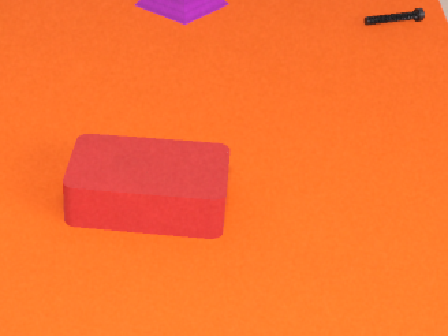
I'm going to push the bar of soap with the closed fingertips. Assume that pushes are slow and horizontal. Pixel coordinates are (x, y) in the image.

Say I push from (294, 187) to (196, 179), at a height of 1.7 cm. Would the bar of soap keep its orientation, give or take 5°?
Yes.
